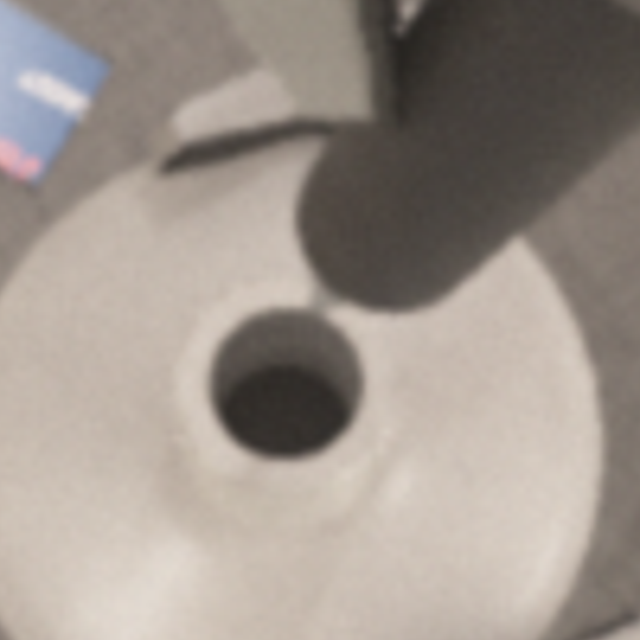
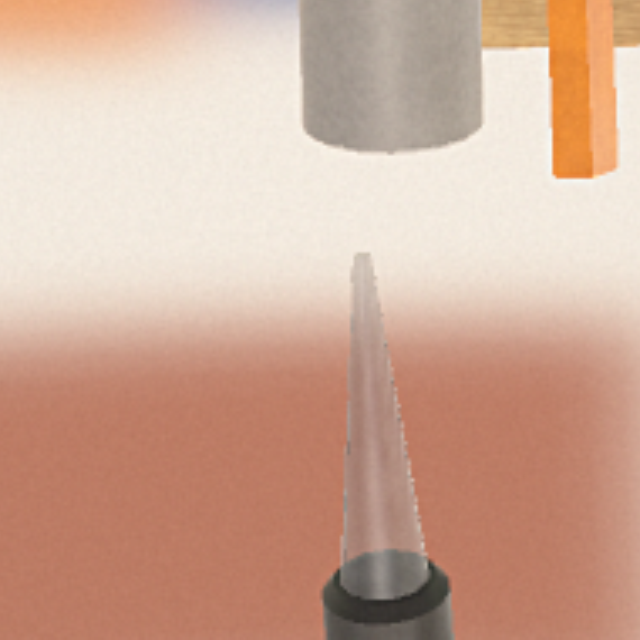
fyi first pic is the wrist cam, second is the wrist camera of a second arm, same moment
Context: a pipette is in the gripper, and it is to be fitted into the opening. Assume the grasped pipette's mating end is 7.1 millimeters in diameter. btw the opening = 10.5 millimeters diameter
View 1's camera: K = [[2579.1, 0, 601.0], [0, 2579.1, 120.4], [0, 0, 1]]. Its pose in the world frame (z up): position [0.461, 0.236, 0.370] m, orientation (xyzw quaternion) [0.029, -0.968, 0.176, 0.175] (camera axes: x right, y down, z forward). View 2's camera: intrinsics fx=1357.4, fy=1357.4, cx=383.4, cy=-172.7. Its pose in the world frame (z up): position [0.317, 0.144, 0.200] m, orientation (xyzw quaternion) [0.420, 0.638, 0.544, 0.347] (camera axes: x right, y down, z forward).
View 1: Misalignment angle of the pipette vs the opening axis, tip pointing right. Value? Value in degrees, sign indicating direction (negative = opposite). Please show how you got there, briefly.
Tip at (317, 303)
50 mm back along its center line: (479, 118)
If it were straight, that would be at (338, 110)
The difference has a component of 141.2 px right
At about 22.15 px/mm, that's 141.2 / 22.15 = 6.4 mm
Its rear end leans asin(6.4 / 50) = 7° that way, so its tip points left
Answer: -7

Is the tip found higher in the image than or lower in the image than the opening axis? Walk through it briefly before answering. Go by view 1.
Tip at (317, 303), opening at (286, 383)
Gap along the axis ≈ 9.7 mm
Pushed straight in, it lands at (315, 328)
Its miss has a component of 55.5 px up in the image
Scale that way ≈ 14.8 px/mm
Offset = 55.5 / 14.8 = 3.8 mm
Answer: Higher

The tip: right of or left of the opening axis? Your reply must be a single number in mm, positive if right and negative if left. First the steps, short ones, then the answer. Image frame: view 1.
Tip at (317, 303), opening at (286, 383)
Gap along the axis ≈ 9.7 mm
Pushed straight in, it lands at (315, 328)
Its miss has a component of 27.1 px right
Scale that way ≈ 15.01 px/mm
Offset = 27.1 / 15.01 = 1.8 mm
Answer: 1.8
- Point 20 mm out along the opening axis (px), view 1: (288, 335)
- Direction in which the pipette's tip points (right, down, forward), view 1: [-0.25, 0.23, 0.94]
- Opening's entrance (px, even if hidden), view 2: (392, 125)
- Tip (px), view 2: (361, 255)
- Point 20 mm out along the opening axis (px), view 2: (398, 357)
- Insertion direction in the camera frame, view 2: [-0.02, -1.00, -0.09]
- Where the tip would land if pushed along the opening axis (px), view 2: (359, 138)

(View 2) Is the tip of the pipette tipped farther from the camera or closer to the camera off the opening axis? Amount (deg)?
Farther, 7°
